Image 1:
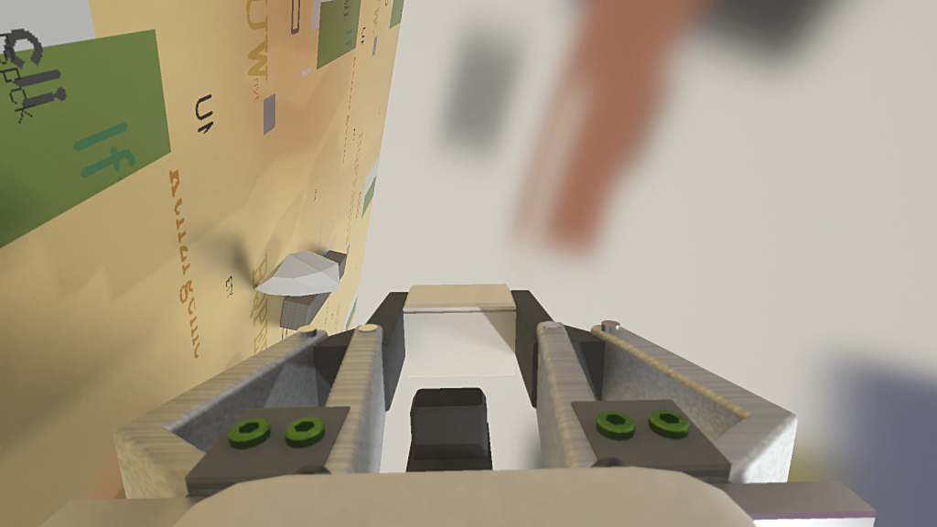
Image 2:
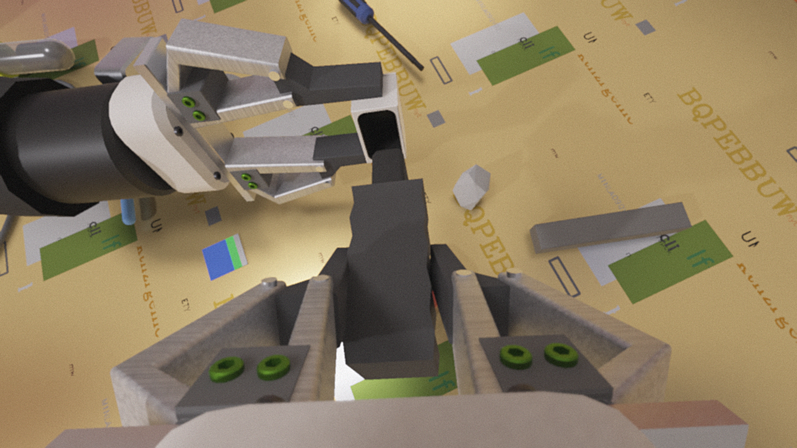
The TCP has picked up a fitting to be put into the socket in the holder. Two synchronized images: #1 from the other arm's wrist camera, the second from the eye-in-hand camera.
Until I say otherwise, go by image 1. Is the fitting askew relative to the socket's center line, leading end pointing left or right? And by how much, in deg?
0°

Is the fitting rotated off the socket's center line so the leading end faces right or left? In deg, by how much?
0°

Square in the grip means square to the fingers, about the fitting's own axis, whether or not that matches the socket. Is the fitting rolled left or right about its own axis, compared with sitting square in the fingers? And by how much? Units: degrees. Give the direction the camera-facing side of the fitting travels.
left, 8°

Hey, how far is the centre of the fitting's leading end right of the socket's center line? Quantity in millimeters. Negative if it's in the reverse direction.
-4.5

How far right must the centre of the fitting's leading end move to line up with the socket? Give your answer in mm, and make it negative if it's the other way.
4.5

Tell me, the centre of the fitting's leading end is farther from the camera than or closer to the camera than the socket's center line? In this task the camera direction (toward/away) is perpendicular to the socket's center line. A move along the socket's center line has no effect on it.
farther

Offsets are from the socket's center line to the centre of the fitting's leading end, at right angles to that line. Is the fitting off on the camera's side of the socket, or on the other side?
the other side

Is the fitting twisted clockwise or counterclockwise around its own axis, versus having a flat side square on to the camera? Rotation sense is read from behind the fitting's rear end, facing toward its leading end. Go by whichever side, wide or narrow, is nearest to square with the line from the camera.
counterclockwise

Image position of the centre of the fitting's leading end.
(448, 396)

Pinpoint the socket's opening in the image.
(460, 361)

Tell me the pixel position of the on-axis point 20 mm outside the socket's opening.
(461, 410)

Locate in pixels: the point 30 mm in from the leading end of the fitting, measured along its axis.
(450, 465)

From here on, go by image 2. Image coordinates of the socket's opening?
(381, 137)

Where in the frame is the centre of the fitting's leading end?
(392, 167)

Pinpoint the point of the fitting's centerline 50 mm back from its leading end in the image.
(393, 260)

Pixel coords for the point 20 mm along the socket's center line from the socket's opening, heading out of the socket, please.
(381, 167)

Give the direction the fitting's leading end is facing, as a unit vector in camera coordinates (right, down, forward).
[-0.02, -0.84, 0.54]

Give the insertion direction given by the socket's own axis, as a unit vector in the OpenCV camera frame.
[-0.04, -0.84, 0.54]

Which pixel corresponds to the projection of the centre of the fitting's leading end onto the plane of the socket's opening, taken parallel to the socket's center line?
(391, 142)

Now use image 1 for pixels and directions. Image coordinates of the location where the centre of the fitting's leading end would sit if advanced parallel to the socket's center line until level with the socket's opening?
(447, 355)

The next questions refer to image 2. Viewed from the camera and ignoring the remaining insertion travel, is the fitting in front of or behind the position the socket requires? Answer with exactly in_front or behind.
behind
